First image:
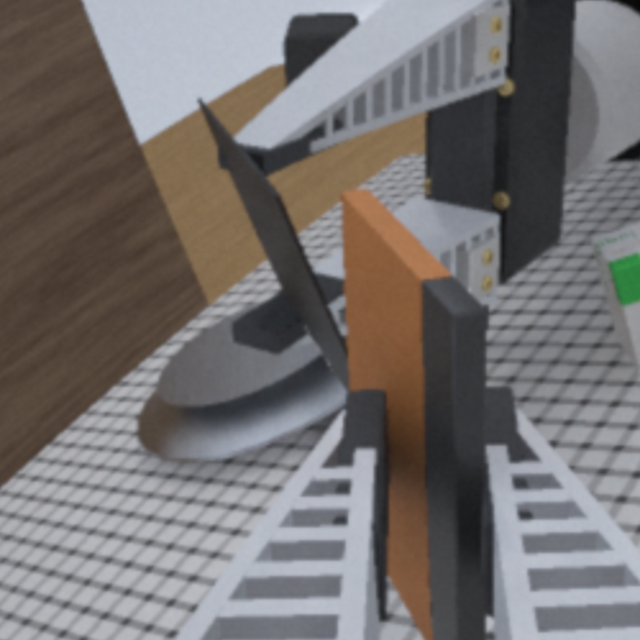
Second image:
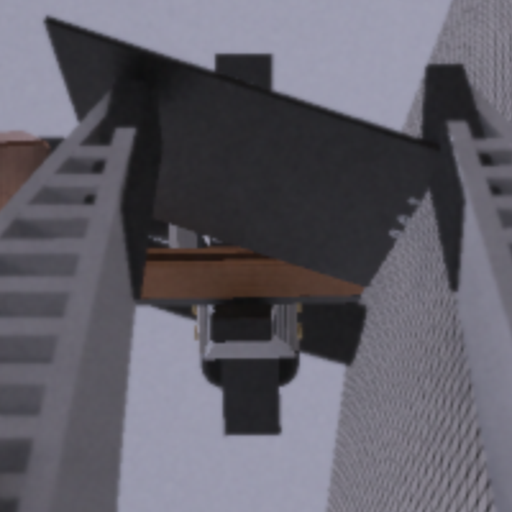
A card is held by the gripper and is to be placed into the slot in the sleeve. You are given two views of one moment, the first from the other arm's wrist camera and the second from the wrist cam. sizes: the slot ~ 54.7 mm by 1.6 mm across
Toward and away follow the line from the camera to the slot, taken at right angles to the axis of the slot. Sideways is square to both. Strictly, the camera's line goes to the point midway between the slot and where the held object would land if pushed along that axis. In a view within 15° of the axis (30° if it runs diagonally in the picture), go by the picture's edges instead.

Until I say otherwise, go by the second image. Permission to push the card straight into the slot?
Not yet. Tilt the card's rear end 2° left, pivoting on its tip. Twist it 19° counterclockwise, as seen from its rear end. Then slide it straight in.

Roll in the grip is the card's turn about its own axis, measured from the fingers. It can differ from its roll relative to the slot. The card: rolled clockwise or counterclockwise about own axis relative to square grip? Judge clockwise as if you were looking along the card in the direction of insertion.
clockwise
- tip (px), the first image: (341, 339)
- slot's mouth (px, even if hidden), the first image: (360, 367)
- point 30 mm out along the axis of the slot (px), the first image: (313, 295)
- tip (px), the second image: (236, 244)
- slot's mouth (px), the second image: (237, 256)
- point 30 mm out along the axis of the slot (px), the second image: (232, 220)
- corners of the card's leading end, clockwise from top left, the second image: (115, 201), (361, 281), (360, 286), (114, 205)
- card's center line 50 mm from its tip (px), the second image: (240, 169)
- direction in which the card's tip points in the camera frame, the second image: [-0.22, 0.32, 0.92]
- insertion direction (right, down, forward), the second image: [-0.18, 0.32, 0.93]
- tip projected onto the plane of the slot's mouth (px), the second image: (238, 256)
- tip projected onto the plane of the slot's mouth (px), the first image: (360, 368)
